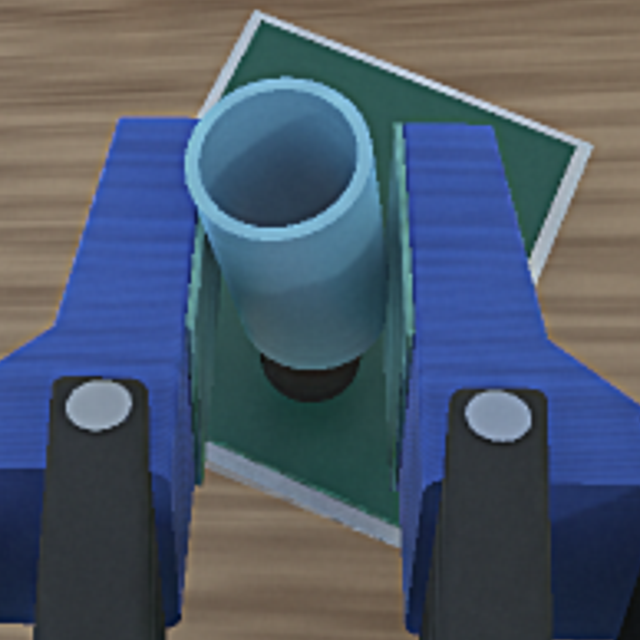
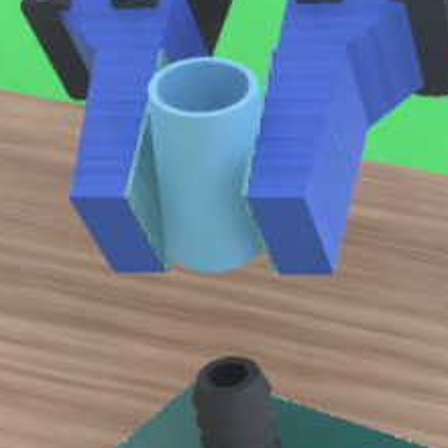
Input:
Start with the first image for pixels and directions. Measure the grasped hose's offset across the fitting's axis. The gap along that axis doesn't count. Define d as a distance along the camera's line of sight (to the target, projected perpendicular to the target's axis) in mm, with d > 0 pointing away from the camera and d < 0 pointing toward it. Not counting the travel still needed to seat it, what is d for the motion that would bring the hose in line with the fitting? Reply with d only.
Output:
5.2

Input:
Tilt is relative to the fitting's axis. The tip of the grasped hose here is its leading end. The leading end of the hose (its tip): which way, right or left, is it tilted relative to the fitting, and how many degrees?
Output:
Right, 8°

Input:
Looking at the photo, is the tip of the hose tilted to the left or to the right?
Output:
To the right.

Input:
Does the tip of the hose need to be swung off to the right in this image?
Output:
No.

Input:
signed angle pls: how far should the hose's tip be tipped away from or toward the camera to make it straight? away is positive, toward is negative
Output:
+6°
